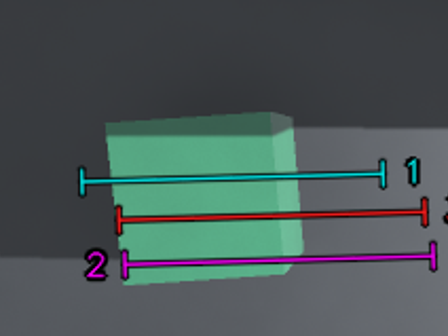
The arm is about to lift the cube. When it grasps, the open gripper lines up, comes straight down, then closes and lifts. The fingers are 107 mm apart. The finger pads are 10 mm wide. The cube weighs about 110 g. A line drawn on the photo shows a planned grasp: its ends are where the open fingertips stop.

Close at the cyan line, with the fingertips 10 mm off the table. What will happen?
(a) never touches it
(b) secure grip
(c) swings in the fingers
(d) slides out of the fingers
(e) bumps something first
b
